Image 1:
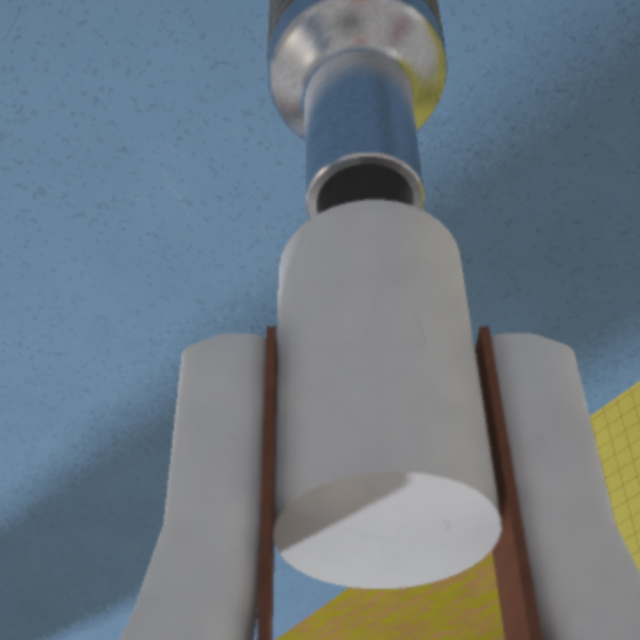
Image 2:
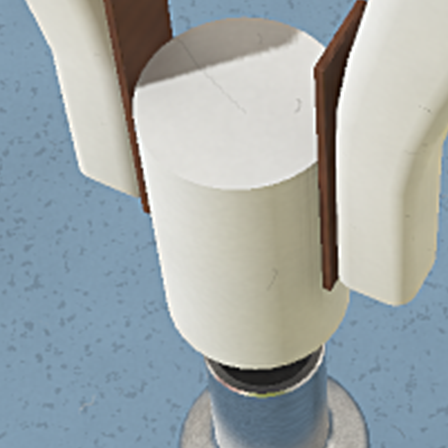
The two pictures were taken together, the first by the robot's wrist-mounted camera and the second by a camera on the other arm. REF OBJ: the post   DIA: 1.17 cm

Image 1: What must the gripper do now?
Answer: It's lined up and straight, so guide it straight on.
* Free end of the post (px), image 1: [365, 204]
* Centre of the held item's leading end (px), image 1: [369, 270]
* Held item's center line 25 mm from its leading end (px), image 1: [384, 500]
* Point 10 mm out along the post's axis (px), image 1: [369, 275]
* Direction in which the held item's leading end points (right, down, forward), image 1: [0.00, -0.80, 0.61]
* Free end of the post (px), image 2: [263, 341]
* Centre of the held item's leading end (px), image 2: [258, 290]
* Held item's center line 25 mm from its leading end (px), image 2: [242, 124]
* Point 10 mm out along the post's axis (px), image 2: [258, 286]
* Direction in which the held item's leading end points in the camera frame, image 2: [0.05, 0.51, 0.86]
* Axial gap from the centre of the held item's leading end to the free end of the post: 9.3 mm
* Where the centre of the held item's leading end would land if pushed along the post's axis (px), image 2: [263, 341]
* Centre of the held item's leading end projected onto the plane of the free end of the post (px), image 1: [365, 204]
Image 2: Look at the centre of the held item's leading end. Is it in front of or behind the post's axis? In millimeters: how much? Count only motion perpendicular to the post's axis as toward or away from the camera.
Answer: 0.0 mm
